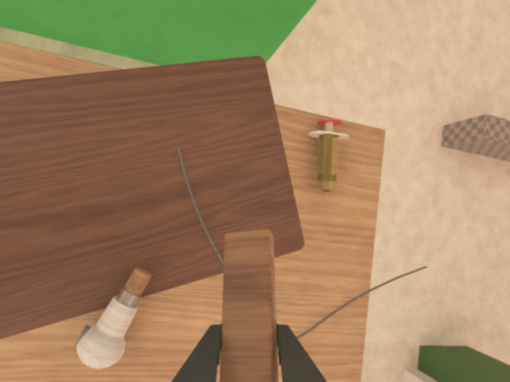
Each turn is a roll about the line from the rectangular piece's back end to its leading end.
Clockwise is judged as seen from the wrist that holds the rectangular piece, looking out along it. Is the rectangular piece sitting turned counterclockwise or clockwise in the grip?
Counterclockwise
